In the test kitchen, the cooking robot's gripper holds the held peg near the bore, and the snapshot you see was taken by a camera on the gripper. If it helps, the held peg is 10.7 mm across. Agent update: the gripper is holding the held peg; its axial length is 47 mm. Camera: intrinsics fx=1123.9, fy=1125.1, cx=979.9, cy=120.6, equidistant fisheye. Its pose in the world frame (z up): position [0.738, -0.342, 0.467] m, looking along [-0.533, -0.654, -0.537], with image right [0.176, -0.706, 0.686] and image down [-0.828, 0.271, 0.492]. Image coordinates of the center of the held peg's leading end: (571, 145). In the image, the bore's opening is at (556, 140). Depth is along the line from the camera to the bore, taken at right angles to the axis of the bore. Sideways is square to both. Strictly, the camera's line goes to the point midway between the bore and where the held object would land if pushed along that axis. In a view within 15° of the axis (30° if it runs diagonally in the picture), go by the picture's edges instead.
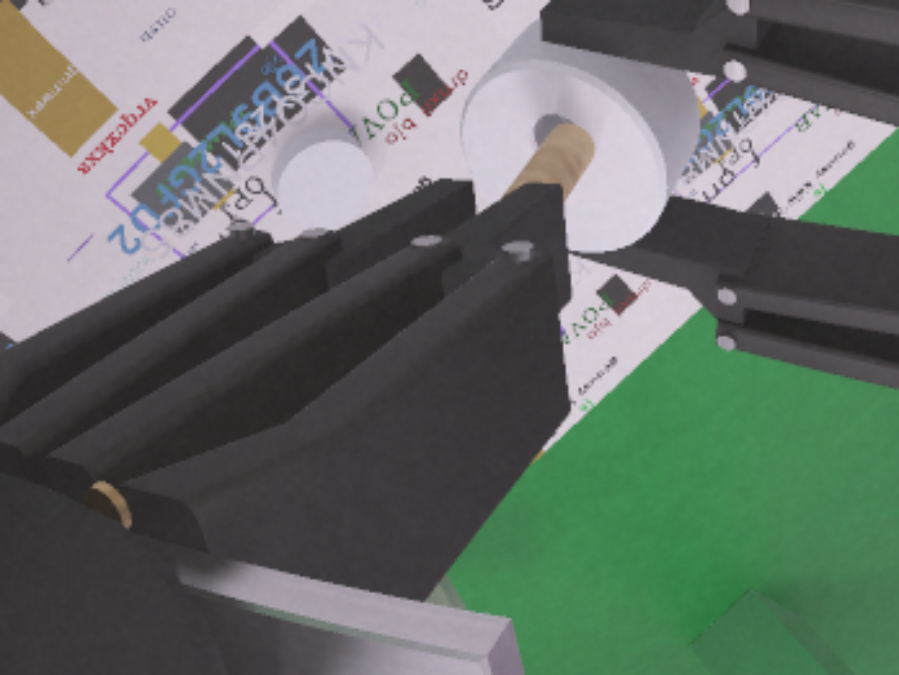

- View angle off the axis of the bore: 42 degrees
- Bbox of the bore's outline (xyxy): [531, 117, 582, 164]
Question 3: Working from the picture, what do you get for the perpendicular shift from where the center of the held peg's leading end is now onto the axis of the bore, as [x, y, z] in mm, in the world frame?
[-0.1, 2.5, -2.9]
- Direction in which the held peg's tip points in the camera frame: [0.04, -0.46, 0.89]
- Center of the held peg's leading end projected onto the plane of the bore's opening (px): (573, 144)
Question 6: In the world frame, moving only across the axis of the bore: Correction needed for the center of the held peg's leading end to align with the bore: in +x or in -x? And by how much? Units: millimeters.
0 mm
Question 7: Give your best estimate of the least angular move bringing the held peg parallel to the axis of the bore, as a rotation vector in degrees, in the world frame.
[-2, -3, 4]
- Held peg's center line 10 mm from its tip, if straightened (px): (553, 172)
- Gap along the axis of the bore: 1 mm
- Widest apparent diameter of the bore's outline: 55 px
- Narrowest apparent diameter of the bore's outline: 41 px
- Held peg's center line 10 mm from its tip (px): (555, 169)
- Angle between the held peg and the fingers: 15 degrees
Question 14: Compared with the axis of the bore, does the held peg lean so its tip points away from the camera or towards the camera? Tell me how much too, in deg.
Away, 5 degrees
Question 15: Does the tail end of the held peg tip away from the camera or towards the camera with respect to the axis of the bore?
Towards
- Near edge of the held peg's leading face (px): (583, 129)
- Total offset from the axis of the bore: 4 mm
